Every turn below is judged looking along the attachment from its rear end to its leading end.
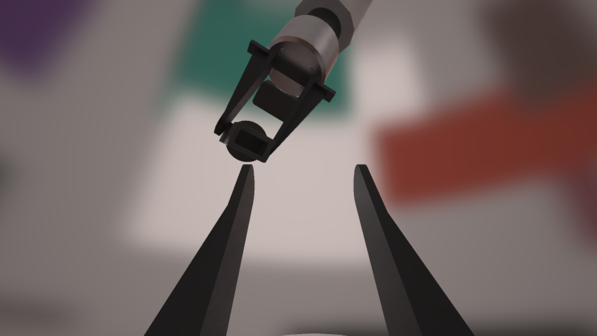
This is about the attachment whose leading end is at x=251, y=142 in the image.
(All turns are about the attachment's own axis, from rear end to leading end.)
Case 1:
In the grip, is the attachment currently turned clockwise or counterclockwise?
clockwise
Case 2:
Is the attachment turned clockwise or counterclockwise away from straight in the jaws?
clockwise
